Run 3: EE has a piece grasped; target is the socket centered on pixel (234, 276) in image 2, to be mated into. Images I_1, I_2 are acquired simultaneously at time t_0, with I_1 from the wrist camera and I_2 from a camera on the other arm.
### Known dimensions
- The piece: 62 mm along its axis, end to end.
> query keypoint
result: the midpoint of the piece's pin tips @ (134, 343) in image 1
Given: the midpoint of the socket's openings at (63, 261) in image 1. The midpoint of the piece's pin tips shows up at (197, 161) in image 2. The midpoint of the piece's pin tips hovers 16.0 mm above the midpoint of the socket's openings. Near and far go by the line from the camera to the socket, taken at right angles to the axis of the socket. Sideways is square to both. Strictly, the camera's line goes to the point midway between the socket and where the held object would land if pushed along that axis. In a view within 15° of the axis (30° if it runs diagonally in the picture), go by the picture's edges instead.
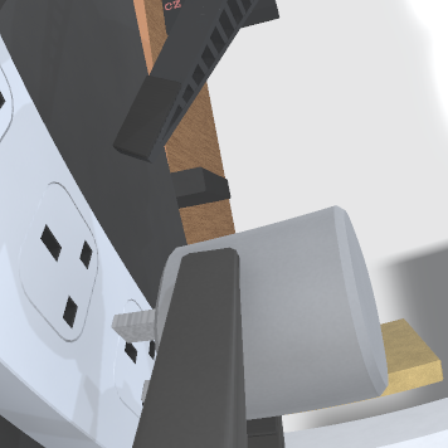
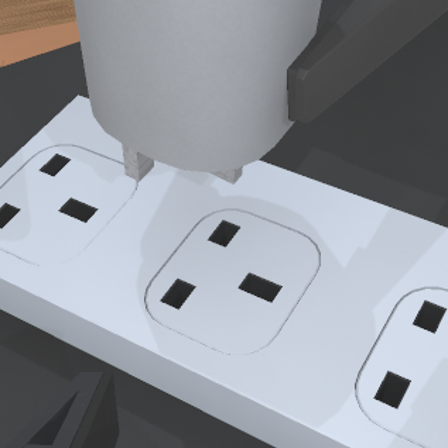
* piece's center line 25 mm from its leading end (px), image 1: (220, 331)
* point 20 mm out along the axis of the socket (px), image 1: (129, 252)
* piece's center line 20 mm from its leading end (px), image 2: (198, 94)
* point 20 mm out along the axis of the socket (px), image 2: (226, 221)
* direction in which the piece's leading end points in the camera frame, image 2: [-0.11, 0.51, 0.85]
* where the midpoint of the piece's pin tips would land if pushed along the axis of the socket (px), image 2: (205, 207)
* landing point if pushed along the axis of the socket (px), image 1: (81, 346)

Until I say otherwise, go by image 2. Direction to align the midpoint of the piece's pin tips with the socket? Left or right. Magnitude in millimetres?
right, 4.5 mm

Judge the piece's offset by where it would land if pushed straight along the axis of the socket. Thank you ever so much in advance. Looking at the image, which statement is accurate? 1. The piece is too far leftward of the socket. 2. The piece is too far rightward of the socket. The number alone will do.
1

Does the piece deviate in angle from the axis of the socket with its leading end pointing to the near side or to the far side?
far side

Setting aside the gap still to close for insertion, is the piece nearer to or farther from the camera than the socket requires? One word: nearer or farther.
farther

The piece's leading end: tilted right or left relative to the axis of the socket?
left

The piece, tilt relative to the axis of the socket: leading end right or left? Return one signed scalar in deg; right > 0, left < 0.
-8
